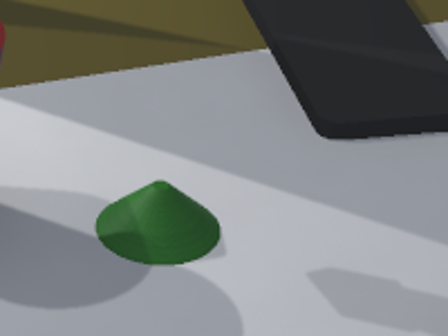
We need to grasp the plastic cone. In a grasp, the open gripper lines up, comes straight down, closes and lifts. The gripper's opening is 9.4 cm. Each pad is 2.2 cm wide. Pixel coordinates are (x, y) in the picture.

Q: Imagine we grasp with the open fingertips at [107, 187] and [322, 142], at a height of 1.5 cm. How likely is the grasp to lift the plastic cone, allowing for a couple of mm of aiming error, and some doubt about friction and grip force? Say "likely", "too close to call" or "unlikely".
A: unlikely
